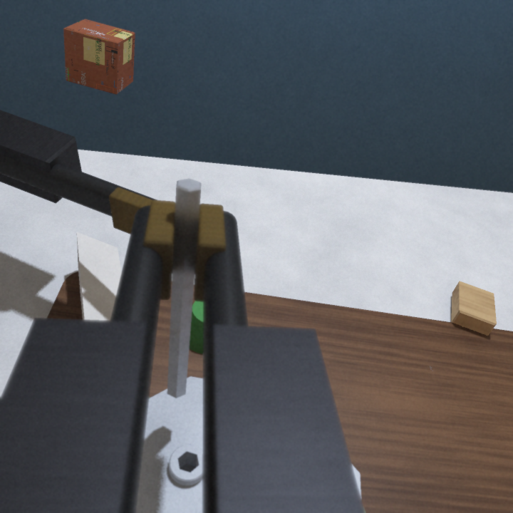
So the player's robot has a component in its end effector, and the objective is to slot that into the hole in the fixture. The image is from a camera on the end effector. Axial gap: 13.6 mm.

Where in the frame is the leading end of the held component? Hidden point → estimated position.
(176, 390)

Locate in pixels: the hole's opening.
(188, 461)

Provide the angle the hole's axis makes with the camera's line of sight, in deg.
27 degrees

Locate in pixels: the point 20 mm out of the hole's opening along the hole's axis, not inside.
(190, 428)

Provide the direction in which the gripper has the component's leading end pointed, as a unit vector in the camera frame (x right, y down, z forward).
[-0.13, 0.82, 0.55]

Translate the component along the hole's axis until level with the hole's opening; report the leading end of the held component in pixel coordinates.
(175, 413)

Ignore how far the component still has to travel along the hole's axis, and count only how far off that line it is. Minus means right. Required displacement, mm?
-5 mm

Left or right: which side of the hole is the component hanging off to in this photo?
left

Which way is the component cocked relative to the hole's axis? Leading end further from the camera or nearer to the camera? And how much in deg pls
nearer, 6 degrees

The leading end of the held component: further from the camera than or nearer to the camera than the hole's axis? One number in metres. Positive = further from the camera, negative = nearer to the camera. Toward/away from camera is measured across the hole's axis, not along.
0.017

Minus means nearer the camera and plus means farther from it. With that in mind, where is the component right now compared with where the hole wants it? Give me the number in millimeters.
+17 mm

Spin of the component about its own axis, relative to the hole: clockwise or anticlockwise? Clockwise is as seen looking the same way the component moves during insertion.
clockwise

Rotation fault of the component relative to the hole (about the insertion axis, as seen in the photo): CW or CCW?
CW

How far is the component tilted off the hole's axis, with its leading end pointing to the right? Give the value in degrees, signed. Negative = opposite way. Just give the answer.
-1

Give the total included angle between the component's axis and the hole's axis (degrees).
6 degrees
